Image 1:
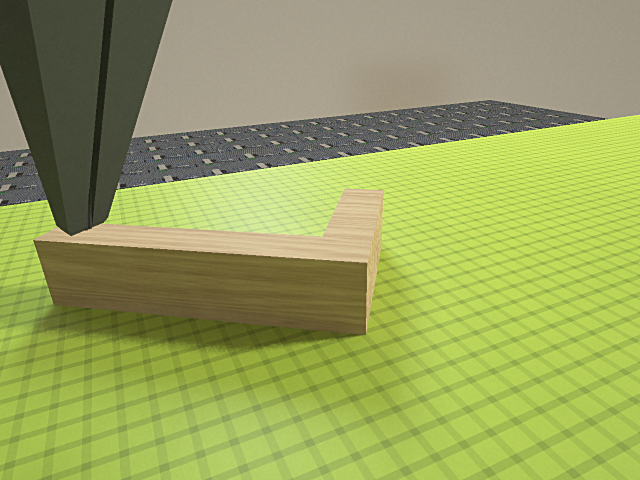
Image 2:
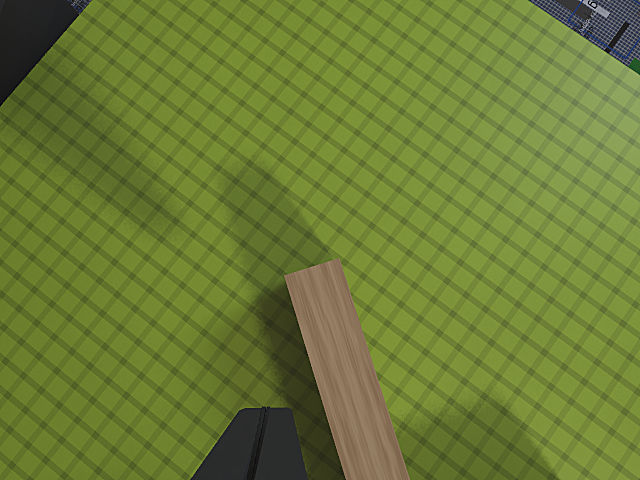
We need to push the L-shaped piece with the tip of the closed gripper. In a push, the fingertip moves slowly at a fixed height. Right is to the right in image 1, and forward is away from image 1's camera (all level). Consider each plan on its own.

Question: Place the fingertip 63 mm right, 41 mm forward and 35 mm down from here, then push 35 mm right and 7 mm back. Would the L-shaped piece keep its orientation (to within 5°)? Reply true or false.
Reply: false

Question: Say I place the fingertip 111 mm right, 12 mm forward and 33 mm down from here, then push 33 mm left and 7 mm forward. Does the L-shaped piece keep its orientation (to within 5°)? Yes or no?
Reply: Yes

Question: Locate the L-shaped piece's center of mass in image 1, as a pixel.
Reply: (255, 262)
